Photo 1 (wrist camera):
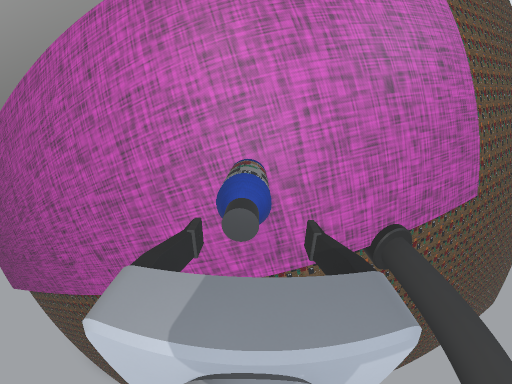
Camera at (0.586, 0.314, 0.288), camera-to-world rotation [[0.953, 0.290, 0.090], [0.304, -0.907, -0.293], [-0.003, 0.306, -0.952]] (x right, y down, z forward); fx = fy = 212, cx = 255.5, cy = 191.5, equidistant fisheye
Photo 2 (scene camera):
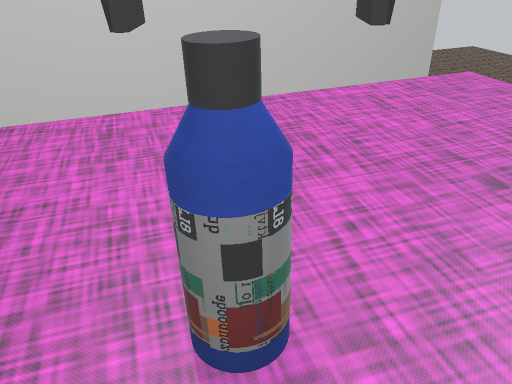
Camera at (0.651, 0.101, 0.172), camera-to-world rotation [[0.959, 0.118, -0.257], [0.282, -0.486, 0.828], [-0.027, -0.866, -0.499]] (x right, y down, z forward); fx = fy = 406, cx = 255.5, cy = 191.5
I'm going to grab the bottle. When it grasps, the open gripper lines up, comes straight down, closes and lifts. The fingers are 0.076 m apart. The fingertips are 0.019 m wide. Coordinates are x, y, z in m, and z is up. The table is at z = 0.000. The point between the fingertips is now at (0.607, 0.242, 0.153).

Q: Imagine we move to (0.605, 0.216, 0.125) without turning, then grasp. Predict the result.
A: The fingers miss it, and close on air.

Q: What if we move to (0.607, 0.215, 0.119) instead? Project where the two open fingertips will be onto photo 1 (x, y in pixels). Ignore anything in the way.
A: (205, 237) and (286, 239)

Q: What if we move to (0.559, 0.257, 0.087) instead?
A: (177, 174) and (251, 175)

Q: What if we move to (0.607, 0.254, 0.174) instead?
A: (199, 230) and (319, 233)

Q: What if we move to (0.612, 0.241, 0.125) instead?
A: (216, 219) and (304, 220)

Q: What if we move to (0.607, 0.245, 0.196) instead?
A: (186, 262) and (322, 265)

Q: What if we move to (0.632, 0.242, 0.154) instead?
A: (234, 241) and (334, 241)

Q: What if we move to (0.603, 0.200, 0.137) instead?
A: (194, 259) and (279, 262)

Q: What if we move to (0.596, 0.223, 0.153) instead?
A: (186, 246) and (283, 250)
